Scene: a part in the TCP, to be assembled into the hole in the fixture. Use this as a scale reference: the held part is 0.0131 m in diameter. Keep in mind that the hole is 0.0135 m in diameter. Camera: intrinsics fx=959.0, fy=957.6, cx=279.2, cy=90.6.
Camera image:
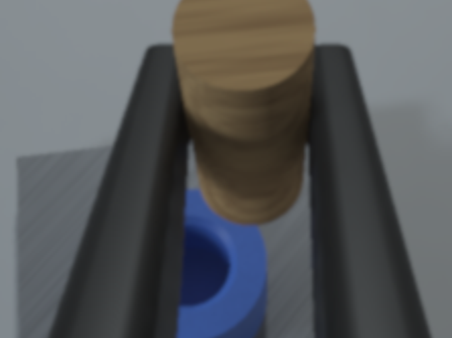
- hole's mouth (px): (187, 262)
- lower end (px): (251, 175)
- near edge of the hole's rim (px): (193, 304)
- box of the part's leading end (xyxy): [198, 128, 304, 225]
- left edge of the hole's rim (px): (145, 269)
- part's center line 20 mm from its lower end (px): (247, 104)
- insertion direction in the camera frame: [-0.01, 0.46, 0.89]
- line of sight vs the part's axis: 22 degrees
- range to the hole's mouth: 15.4 cm
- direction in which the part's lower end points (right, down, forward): [-0.01, 0.46, 0.89]
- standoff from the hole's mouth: 36.1 mm
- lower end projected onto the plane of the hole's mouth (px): (255, 262)
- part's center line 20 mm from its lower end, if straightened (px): (247, 104)

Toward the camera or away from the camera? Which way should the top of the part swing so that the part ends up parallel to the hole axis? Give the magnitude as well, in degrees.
0 degrees
